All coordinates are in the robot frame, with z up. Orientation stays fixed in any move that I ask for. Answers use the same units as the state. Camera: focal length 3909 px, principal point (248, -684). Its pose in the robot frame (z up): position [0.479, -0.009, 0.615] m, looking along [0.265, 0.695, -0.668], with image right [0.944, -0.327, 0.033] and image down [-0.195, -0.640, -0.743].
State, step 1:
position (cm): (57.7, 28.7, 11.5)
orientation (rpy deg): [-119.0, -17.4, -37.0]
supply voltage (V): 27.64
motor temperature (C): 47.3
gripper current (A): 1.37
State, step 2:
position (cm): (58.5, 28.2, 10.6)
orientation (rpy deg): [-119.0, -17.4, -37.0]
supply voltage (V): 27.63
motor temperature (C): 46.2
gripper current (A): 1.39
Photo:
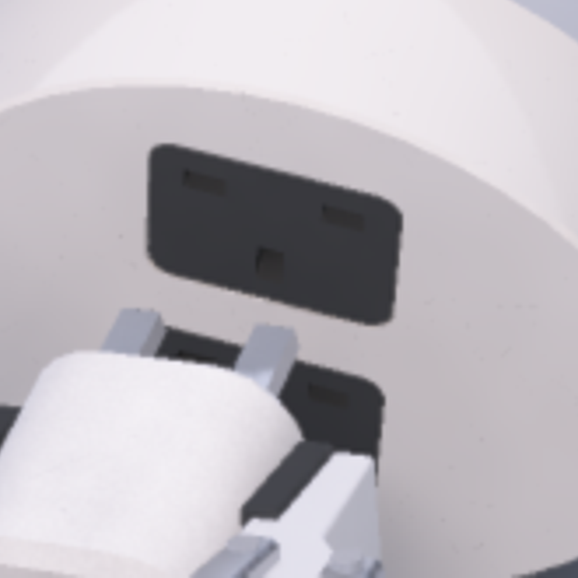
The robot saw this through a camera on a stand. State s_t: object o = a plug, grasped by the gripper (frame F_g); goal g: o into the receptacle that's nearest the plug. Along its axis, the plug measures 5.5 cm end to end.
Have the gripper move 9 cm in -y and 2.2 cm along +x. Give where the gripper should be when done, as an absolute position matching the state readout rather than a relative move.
(60.7, 19.2, 10.6)
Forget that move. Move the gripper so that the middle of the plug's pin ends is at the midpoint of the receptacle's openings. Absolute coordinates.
(60.0, 30.3, 10.4)
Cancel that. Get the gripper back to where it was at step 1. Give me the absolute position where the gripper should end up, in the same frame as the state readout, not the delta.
(57.7, 28.7, 11.5)
